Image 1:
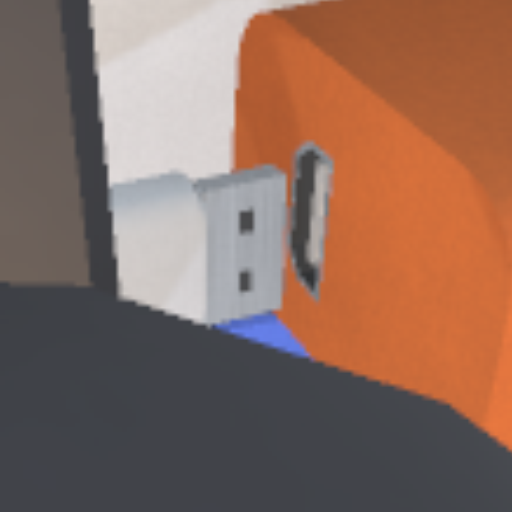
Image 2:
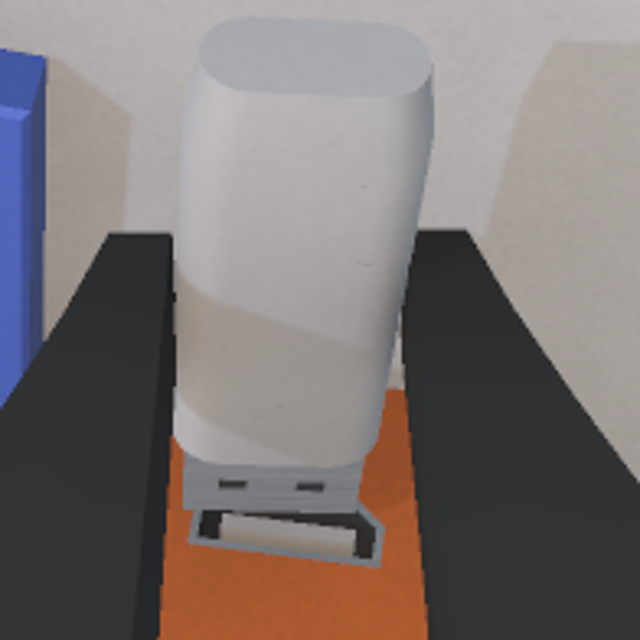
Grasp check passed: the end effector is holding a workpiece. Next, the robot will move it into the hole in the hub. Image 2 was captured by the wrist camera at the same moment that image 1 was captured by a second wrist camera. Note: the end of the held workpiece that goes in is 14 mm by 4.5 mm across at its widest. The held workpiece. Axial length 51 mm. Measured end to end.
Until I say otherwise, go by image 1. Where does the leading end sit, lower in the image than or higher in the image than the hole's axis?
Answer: Lower

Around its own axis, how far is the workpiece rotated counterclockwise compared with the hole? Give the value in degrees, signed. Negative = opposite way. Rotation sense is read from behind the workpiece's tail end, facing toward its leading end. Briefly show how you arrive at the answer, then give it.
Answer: Across its leading end, its midline runs from (271, 297) to (275, 165)
Matched to the hole, that would run from (266, 292) to (281, 169)
So it's rolled about 8° counterclockwise
Answer: 8

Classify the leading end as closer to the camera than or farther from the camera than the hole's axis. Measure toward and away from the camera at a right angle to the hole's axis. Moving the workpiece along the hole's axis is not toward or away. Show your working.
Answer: Image 1: leading end at (273, 232), hole at (308, 216)
Image 2: leading end at (268, 489), hole at (288, 523)
Let g be the gap along the axis, d the offset away from image 1's camera, and s the offset downward in image 1
s ≈ 0.7 mm
In image 1 it looks 3.5 mm out along the axis: 0.89 g + 0.45 d = 3.5
In image 2 it looks -1.8 mm across the axis (right is positive): -0.55 d - 0.84 s = -1.8
Solving: g = 2.8 mm, d = 2.2 mm
Answer: Farther

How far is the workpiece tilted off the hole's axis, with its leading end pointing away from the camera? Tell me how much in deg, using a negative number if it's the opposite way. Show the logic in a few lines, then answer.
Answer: Leading end at (273, 232)
10 mm back along its center line: (179, 254)
If it were straight, that would be at (178, 256)
The difference has a component of 1.7 px closer to the camera
At about 3.94 px/mm, that's 1.7 / 3.94 = 0.4 mm
Its tail end leans asin(0.4 / 10) = 2° that way, so its leading end points farther from the camera
Answer: 2

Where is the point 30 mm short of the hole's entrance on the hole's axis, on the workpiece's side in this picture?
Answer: (8, 290)

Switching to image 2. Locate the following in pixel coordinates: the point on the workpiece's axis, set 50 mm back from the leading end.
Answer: (315, 63)

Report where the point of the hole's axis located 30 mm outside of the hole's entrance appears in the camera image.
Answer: (300, 296)

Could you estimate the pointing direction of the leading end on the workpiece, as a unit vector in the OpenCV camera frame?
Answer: [-0.09, 0.57, 0.82]

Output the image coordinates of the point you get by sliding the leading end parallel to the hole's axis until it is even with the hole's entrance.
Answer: (267, 508)

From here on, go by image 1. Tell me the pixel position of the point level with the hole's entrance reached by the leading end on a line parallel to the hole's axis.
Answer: (300, 226)

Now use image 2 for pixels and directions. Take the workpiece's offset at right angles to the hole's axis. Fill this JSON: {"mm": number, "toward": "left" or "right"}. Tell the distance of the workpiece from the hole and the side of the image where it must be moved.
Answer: {"mm": 1.8, "toward": "right"}

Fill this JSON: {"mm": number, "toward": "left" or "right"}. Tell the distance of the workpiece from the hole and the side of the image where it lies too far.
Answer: {"mm": 1.8, "toward": "left"}
